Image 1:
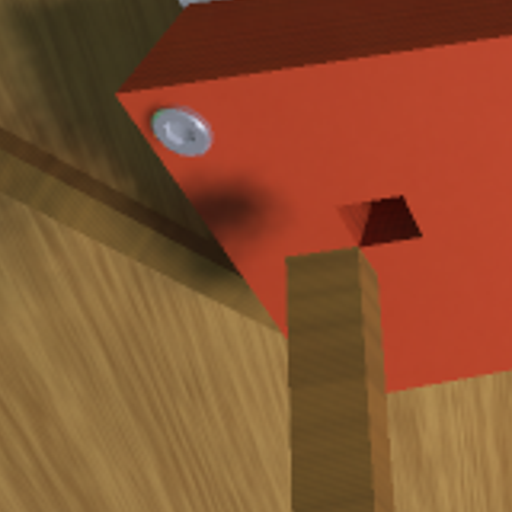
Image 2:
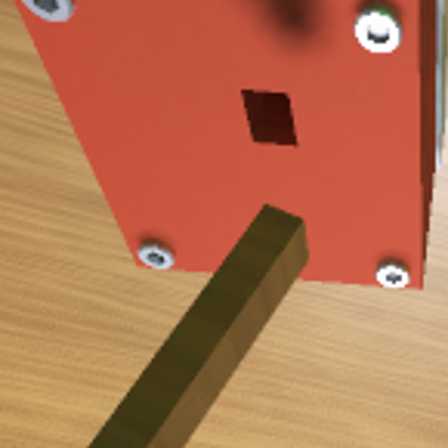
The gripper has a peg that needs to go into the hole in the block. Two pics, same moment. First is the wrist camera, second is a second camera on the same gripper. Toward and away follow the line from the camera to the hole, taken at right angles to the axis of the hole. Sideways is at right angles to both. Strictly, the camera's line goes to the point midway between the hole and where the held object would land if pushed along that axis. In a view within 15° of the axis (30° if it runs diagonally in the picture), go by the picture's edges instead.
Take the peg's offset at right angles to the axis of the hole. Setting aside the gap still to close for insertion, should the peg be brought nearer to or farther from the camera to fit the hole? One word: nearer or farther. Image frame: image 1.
farther
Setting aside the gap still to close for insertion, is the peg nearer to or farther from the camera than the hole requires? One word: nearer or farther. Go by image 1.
nearer
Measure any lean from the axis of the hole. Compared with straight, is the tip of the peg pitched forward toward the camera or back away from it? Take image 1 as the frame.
The tip is pitched forward toward the camera.
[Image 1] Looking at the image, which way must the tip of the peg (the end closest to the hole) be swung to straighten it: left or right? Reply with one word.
right
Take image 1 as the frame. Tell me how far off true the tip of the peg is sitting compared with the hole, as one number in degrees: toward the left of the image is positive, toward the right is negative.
13°
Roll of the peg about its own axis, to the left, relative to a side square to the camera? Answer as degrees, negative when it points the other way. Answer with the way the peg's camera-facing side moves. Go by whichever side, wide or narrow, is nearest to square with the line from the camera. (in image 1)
23
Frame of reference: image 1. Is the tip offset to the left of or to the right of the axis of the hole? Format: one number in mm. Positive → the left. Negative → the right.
4.0
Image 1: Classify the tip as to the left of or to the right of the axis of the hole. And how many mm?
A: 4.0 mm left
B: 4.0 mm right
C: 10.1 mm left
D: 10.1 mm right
A
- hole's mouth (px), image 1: (380,222)
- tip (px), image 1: (332,266)
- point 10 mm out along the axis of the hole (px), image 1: (370,256)
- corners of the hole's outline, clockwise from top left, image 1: (334,206), (403,195), (423,237), (358,248)
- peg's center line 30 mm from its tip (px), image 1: (342,461)
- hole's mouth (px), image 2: (270,118)
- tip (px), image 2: (288,232)
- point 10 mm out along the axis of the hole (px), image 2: (258,164)
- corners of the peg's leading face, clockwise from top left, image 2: (265,203), (304,219), (309,259), (273,244)
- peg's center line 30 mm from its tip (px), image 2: (174,396)
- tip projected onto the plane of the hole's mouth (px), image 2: (311,122)
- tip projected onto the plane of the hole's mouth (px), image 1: (359,183)
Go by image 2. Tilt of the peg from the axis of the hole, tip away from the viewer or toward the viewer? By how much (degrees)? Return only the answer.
toward, 8 degrees
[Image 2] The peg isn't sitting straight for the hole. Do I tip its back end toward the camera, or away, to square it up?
Toward
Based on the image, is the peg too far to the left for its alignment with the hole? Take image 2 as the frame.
No
